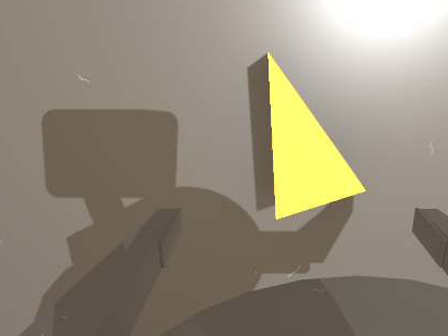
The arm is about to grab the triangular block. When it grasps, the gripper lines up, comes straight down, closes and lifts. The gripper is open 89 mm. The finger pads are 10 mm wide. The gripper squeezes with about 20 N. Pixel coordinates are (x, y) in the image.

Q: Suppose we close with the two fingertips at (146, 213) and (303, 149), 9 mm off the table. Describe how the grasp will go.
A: A finger hits the triangular block on the way in.
